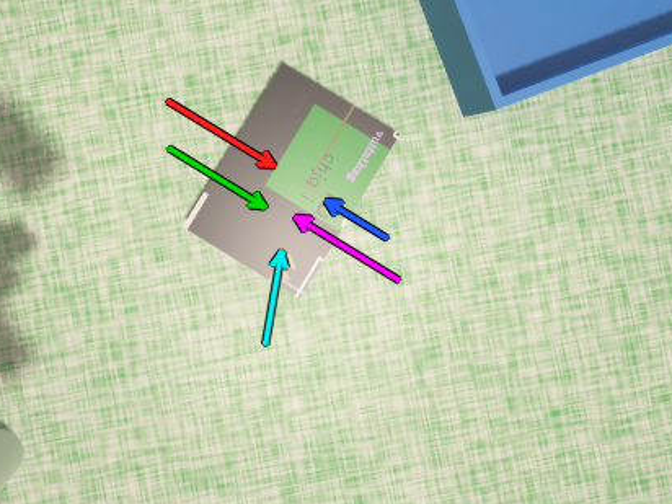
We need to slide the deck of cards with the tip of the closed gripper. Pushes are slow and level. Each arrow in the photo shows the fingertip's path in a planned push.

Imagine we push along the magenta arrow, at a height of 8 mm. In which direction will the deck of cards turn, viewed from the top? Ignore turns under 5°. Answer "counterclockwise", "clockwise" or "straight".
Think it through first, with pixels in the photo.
The push goes from [397, 279] to [296, 217].
In the photo, it goes mostly left.
The center of mass is at [291, 179].
The push's line passes below the center of mass.
Pushing left, below the center of mass, turns it clockwise.
Answer: clockwise
